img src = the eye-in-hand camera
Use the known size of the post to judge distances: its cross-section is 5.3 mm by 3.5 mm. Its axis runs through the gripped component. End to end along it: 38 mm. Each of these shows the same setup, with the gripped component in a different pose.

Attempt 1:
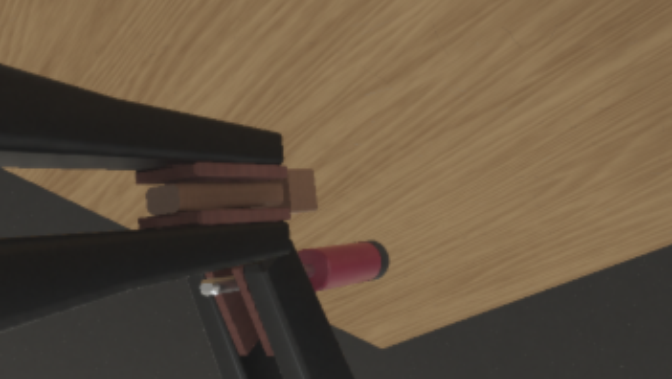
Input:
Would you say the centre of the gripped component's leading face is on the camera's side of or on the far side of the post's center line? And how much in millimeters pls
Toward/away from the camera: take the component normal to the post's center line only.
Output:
25.1 mm to the camera's side
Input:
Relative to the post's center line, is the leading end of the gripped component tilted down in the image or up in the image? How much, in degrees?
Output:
2° up
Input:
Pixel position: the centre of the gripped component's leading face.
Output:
[294, 192]
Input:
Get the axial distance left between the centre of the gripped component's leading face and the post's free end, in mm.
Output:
0.3

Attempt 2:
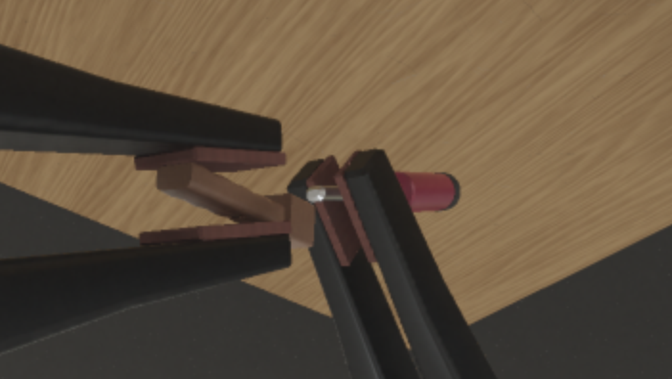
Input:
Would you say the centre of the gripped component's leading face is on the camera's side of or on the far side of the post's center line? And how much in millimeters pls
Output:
7.6 mm to the camera's side
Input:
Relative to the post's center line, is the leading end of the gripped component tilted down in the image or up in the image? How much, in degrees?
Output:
15° down
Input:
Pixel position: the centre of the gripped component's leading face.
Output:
[292, 228]
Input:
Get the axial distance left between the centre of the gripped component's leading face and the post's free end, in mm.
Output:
20.1

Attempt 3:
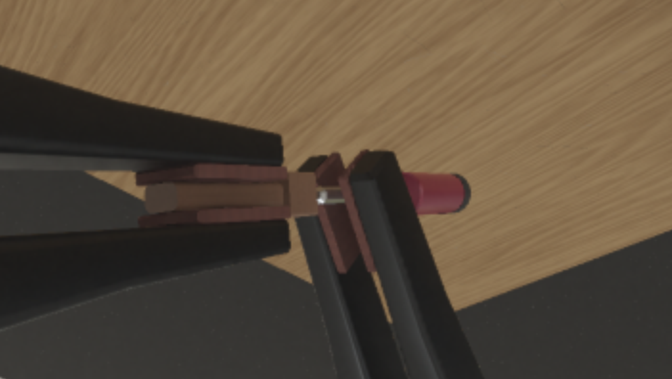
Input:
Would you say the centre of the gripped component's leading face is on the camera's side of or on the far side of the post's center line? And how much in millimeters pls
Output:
0.0 mm
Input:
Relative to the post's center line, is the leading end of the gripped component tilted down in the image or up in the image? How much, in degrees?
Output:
0°
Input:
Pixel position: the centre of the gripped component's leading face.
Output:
[296, 195]
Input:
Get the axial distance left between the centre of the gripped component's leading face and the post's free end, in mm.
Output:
6.7

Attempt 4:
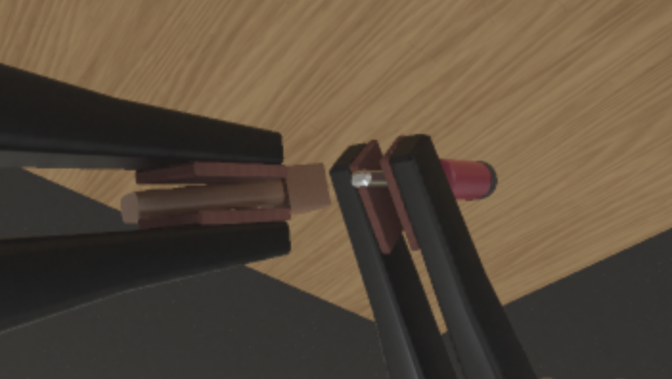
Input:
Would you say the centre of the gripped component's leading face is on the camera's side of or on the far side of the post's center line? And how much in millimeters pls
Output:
1.2 mm to the camera's side
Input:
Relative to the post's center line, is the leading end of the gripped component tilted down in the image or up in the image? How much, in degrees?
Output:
5° up
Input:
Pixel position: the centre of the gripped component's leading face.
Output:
[313, 188]
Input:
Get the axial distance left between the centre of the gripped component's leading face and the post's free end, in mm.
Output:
20.3

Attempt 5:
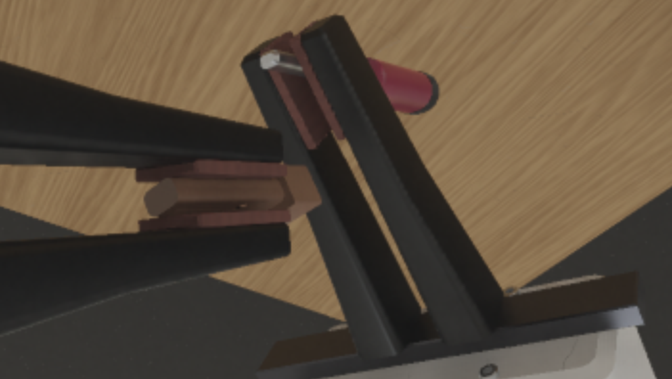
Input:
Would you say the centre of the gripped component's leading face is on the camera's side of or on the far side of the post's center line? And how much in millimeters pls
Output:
11.1 mm to the camera's side
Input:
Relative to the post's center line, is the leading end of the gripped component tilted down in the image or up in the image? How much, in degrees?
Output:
0°
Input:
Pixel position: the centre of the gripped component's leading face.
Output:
[295, 195]
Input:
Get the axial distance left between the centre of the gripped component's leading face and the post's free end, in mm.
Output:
0.2

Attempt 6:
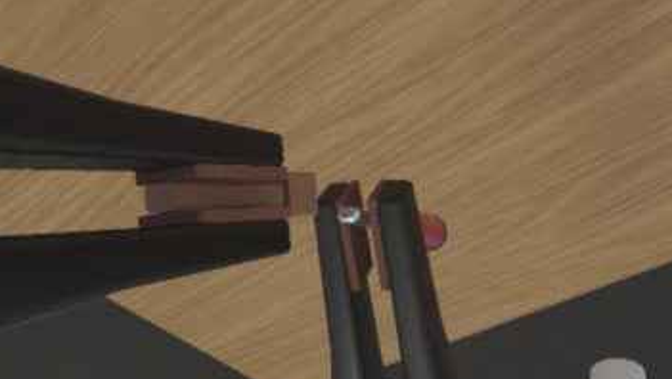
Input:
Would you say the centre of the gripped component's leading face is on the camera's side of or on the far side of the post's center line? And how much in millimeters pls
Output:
2.2 mm to the far side
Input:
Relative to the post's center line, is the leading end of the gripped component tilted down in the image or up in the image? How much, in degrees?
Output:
9° up
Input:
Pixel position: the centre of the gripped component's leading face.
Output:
[296, 195]
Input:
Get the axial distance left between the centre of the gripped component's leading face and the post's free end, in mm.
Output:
24.9

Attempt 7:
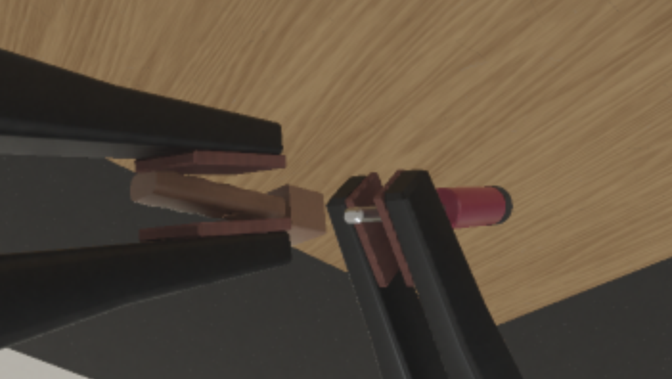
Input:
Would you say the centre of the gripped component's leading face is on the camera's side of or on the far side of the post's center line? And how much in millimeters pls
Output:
2.7 mm to the camera's side
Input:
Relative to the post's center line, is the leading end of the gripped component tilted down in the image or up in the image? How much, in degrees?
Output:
12° down
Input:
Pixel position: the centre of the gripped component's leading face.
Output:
[307, 220]
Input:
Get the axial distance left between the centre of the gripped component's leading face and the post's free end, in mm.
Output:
18.7

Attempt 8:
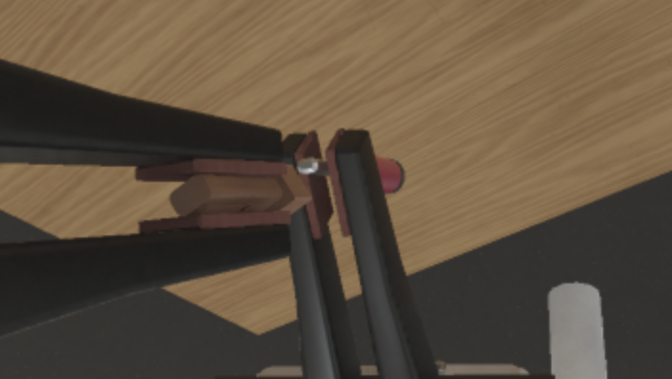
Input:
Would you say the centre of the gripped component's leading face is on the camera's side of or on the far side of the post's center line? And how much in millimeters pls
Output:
5.6 mm to the camera's side
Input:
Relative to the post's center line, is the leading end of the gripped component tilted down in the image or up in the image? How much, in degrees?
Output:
1° up
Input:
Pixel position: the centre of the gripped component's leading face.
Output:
[282, 195]
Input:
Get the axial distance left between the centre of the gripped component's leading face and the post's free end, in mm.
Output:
26.3
